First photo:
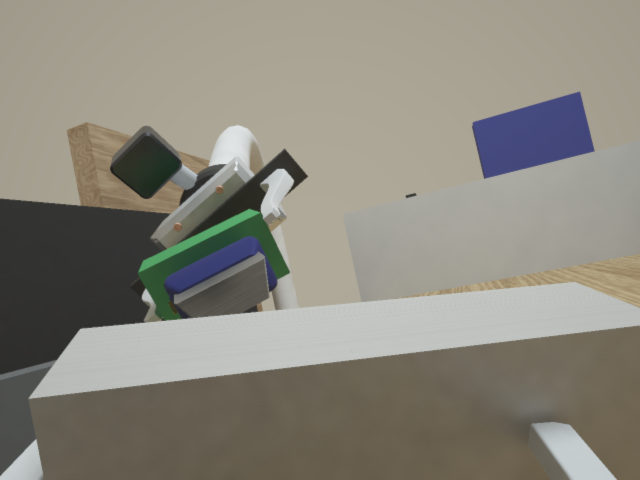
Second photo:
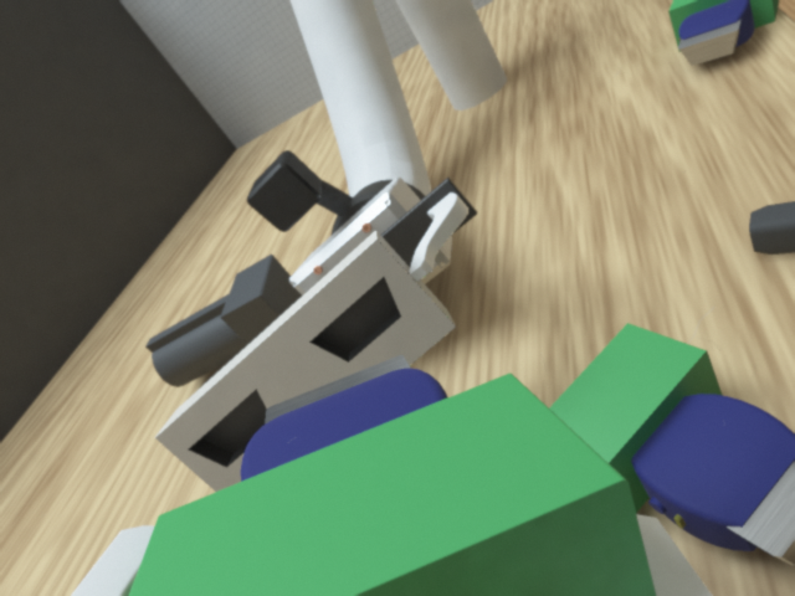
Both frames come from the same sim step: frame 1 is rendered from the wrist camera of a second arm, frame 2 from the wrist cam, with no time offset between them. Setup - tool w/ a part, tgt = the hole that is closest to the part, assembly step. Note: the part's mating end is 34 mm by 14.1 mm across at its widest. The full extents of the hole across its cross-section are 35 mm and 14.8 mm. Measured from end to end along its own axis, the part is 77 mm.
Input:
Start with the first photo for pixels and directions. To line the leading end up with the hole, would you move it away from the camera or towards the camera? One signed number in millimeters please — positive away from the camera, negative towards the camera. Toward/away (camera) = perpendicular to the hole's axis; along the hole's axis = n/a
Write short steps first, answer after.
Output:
The first photo: leading end at (230, 297), hole at (218, 398)
The second photo: leading end at (345, 404), hole at (360, 324)
Let g be the gap along the axis, d the offset away from the first photo's camera, and s the offset to the right in the first photo
s ≈ 3.6 mm
In the first photo it looks 32.5 mm out along the axis: 0.52 g - 0.85 d + 0.03 s = 32.5
In the second photo it looks 19.3 mm out along the axis: 0.28 g + 0.64 d + 0.71 s = 19.3
Solving: g = 61.3 mm, d = -0.6 mm
=> 0.6
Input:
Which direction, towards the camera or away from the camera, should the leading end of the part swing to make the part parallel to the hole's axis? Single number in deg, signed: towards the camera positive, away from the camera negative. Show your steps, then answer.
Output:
Leading end at (230, 297)
50 mm back along its center line: (217, 271)
If it were straight, that would be at (228, 260)
The difference has a component of 10.5 px away from the camera
At about 2.15 px/mm, that's 10.5 / 2.15 = 4.9 mm
Its back end leans asin(4.9 / 50) = 6° that way, so its leading end points towards the camera
=> -6
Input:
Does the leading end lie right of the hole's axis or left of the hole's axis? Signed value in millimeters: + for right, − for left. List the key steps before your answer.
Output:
Leading end at (230, 297), hole at (218, 398)
Gap along the axis ≈ 61.3 mm
Pushed straight in, it lands at (235, 395)
Its miss has a component of 17.5 px right
Scale that way ≈ 4.87 px/mm
Offset = 17.5 / 4.87 = 3.6 mm
=> 3.6
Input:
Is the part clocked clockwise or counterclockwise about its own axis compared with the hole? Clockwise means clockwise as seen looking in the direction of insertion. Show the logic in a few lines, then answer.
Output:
Across its leading end, its midline runs from (187, 320) to (271, 276)
Matched to the hole, that would run from (182, 303) to (275, 292)
So it's rolled about 22° clockwise
=> Clockwise
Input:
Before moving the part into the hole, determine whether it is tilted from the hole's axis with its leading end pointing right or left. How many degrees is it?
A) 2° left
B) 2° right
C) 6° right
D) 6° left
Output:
C
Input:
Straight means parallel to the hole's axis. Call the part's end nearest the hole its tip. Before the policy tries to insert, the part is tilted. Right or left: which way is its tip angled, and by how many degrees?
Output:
Right, 6 degrees
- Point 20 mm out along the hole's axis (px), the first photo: (218, 354)
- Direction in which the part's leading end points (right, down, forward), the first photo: [0.30, 0.13, -0.95]
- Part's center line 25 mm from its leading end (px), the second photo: (357, 456)
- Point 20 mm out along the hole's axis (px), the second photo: (359, 342)
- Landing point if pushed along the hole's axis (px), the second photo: (352, 331)
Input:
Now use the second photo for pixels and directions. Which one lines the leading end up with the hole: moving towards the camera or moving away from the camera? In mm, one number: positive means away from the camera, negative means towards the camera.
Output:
-2.5
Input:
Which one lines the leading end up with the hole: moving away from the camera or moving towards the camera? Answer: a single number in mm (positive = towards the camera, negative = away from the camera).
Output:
2.5
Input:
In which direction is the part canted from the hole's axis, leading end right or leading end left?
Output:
Left
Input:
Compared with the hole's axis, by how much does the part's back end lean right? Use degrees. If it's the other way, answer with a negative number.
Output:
8
